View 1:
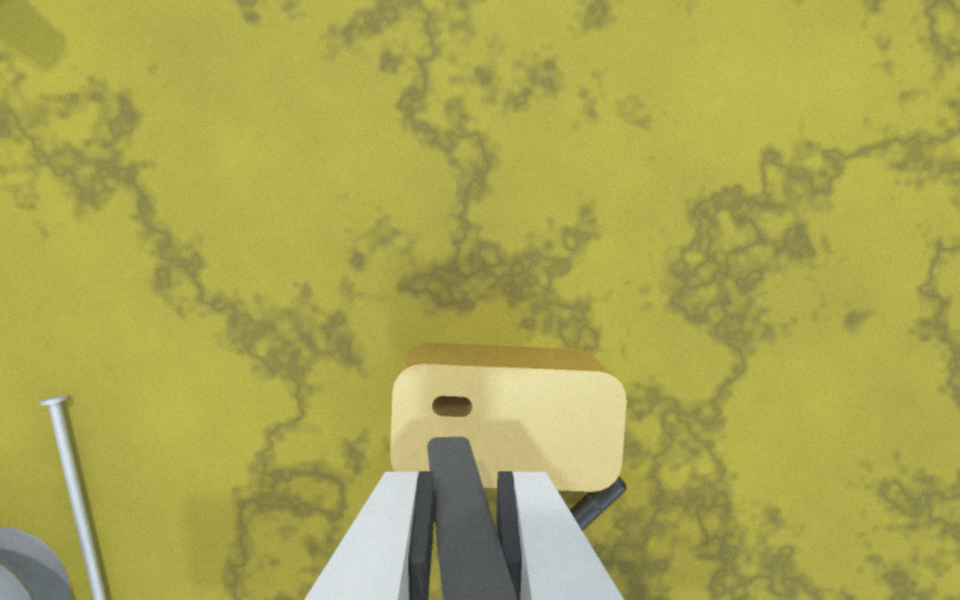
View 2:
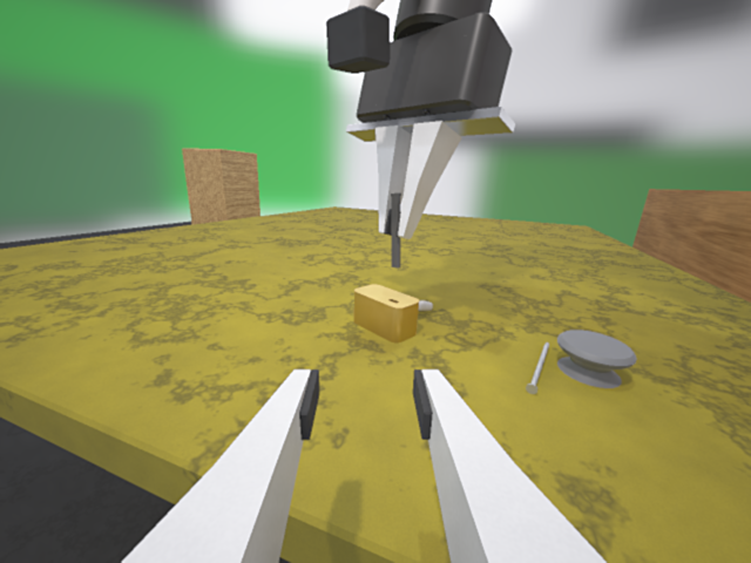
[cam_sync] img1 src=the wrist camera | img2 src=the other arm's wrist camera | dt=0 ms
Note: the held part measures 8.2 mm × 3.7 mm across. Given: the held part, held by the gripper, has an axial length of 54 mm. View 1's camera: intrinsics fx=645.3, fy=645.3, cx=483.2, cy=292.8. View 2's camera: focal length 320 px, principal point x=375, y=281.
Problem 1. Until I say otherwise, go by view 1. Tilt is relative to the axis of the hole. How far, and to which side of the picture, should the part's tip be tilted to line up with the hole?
6° to the right
